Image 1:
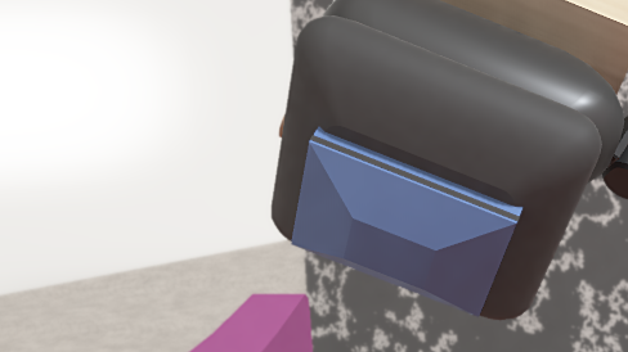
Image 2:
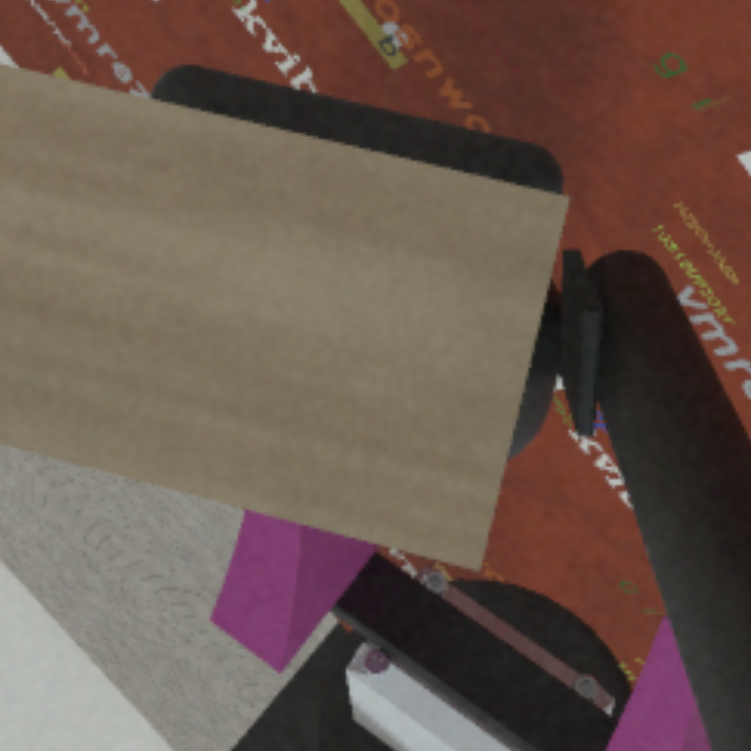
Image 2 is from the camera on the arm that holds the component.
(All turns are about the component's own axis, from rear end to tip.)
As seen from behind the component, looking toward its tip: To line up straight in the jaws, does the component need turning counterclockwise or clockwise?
counterclockwise
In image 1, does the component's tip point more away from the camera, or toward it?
toward
